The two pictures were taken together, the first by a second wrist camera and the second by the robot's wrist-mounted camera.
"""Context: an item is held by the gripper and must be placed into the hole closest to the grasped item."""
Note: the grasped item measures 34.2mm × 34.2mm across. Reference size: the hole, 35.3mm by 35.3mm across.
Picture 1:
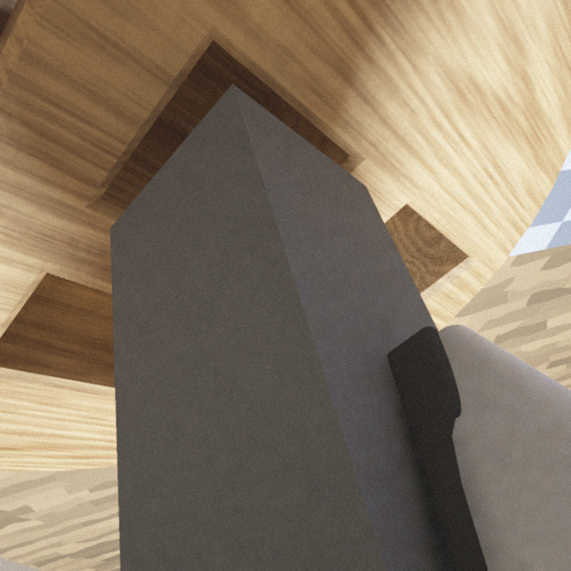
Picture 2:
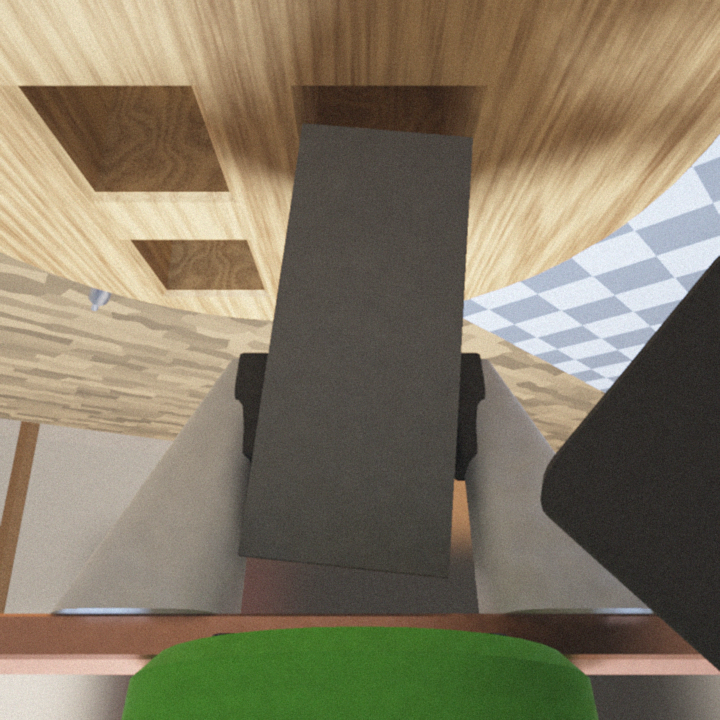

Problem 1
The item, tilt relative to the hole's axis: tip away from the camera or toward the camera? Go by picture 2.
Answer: Toward
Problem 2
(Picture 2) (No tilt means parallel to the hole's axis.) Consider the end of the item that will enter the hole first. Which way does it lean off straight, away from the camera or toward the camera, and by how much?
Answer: Toward the camera, 3°
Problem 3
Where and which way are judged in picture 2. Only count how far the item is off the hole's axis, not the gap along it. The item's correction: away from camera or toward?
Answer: Toward the camera.
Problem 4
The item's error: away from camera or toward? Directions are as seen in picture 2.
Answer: Away from the camera.
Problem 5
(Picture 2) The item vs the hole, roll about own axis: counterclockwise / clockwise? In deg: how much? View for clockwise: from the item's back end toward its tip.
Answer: 0 degrees
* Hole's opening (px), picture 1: [232, 181]
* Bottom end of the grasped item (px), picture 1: [243, 204]
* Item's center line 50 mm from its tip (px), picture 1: [317, 484]
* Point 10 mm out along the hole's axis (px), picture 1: [242, 213]
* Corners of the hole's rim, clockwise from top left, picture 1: [215, 44], [353, 160], [243, 269], [99, 204]
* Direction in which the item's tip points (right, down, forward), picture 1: [-0.24, -0.80, 0.55]
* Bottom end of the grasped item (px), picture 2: [384, 178]
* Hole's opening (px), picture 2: [385, 152]
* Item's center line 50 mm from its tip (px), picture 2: [362, 390]
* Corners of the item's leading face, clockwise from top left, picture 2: [302, 122], [473, 136], [447, 222], [316, 210]
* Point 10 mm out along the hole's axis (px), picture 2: [385, 188]
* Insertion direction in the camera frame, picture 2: [0.00, -0.94, 0.33]
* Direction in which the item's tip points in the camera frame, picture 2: [0.10, -0.96, 0.26]
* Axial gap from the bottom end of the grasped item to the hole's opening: 6 mm
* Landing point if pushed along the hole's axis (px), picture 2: [383, 155]
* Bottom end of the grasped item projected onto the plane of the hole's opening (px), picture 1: [236, 185]
